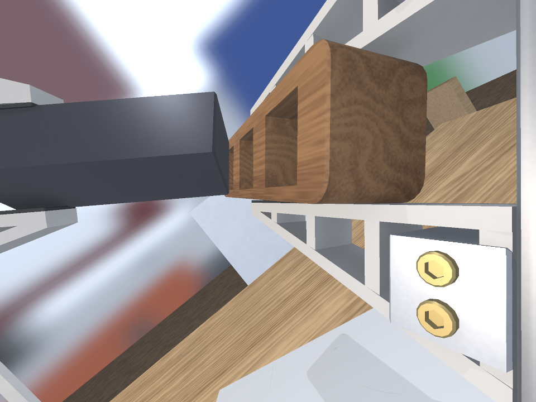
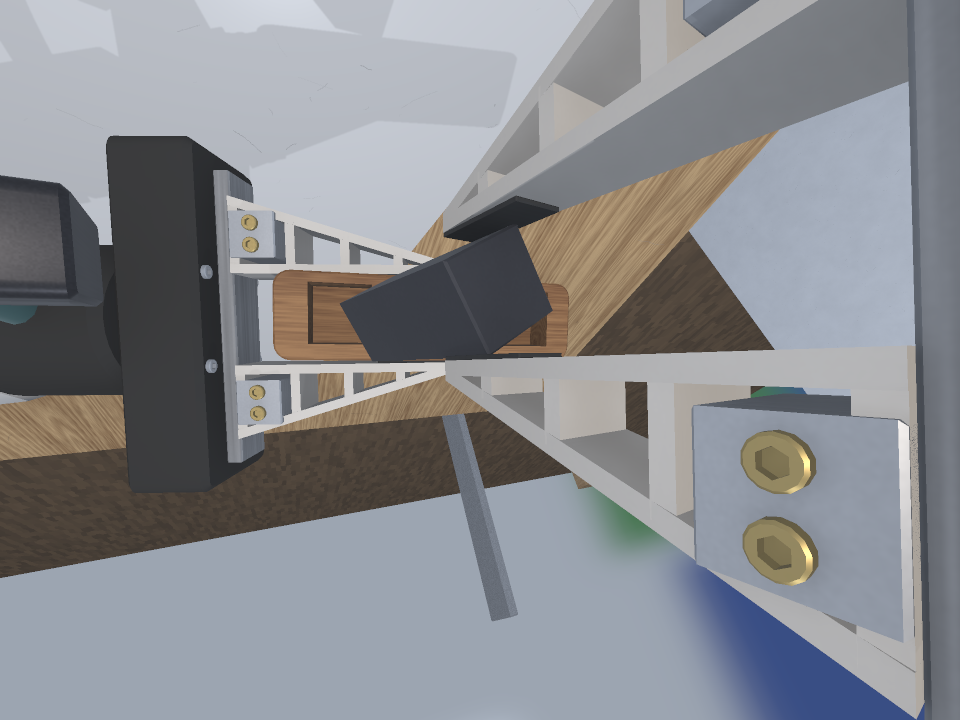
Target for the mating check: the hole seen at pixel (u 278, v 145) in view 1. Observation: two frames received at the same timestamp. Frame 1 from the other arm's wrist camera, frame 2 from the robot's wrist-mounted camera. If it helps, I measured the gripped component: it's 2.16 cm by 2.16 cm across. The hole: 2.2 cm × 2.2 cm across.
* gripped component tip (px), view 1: (223, 146)
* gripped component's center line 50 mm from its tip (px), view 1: (57, 159)
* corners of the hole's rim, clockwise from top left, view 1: (265, 115), (297, 85), (296, 185), (264, 187)
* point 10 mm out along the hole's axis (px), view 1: (241, 142)
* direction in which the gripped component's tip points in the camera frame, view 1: [1.00, -0.08, 0.01]
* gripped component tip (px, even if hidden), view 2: (382, 318)
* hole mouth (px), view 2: (340, 313)
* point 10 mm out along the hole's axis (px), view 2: (339, 312)
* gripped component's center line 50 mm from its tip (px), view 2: (460, 298)
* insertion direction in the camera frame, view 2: [-0.27, -0.07, 0.96]
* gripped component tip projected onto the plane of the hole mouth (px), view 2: (380, 318)
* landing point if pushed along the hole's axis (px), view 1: (261, 149)
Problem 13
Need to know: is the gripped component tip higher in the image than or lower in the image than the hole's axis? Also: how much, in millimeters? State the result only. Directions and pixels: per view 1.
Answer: lower, 1.4 mm
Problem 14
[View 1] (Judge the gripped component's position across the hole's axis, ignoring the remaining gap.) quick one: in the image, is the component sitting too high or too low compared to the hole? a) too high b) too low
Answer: b
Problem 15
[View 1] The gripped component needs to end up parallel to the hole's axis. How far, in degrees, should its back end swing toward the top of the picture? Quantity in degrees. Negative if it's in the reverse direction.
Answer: 9
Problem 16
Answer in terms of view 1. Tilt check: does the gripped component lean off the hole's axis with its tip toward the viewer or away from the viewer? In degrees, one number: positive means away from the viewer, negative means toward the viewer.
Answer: -18
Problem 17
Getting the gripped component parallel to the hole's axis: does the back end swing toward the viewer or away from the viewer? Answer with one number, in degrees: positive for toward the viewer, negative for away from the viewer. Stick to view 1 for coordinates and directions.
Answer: 18
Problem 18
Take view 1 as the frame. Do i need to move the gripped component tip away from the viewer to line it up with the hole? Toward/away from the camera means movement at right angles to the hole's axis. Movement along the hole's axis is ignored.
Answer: no
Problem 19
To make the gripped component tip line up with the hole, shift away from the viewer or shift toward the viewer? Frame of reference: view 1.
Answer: toward
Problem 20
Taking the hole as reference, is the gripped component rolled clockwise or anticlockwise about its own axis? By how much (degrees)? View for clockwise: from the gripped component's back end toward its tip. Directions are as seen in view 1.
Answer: anticlockwise, 30 degrees
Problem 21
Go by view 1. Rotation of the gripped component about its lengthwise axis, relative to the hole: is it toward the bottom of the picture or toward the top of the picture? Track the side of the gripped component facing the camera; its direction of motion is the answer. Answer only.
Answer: up
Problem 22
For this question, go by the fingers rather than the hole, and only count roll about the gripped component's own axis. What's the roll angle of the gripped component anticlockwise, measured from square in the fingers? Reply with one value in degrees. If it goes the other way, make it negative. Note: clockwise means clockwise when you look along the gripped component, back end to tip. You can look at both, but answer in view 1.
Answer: 30
